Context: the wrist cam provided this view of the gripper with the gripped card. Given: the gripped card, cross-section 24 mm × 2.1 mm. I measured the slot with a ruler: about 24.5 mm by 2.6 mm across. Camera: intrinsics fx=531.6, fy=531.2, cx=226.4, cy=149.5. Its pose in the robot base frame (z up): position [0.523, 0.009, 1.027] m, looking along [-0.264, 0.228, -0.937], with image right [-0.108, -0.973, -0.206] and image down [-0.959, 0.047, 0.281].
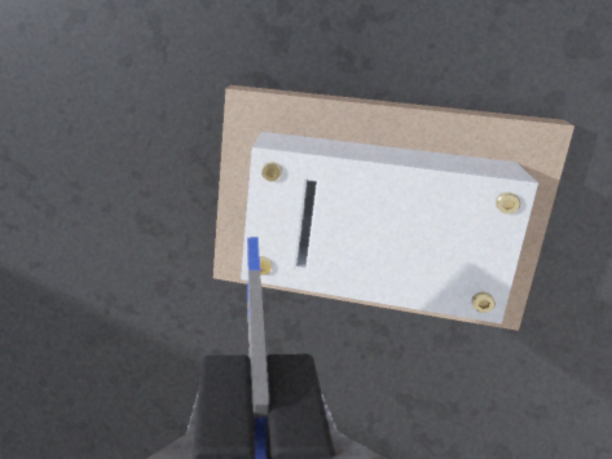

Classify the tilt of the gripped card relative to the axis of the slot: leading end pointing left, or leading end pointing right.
Left
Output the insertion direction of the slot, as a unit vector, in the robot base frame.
[0.00, 0.00, -1.00]
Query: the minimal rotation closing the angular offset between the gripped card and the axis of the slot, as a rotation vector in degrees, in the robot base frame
[-9, 22, 0]
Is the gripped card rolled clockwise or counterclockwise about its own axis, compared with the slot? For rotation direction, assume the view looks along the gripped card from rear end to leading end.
Counterclockwise
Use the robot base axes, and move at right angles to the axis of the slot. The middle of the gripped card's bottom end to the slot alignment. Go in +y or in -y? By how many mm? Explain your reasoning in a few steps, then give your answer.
Move right ≈ 9.0 mm, along [-0.28, -0.96, 0.00]
Move away from the camera ≈ 0.8 mm, along [-0.96, 0.28, 0.00]
y: 9.0 × -0.96 + 0.8 × 0.28 = -8.4 mm
=> -y, 8.4 mm
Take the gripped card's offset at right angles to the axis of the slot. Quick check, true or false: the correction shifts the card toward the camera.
False
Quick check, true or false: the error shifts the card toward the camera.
True
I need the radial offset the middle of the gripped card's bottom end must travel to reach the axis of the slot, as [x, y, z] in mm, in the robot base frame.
[-3.3, -8.4, 0.0]
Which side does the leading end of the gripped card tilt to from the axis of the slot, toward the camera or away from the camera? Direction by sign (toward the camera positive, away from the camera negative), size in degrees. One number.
19
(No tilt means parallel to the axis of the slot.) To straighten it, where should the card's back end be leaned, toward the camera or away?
It should be leaned toward the camera.
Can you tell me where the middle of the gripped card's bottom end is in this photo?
[252, 277]
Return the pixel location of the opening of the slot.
[306, 225]
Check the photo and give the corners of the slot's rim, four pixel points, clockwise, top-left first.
[306, 180], [317, 181], [306, 269], [296, 267]
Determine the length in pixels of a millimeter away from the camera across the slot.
3.6
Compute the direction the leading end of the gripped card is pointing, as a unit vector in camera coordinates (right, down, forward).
[0.00, -0.61, 0.80]
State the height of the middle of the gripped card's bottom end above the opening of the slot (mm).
32.2 mm
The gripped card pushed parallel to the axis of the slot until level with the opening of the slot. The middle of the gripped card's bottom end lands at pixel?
[272, 214]
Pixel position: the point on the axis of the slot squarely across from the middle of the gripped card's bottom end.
[295, 292]
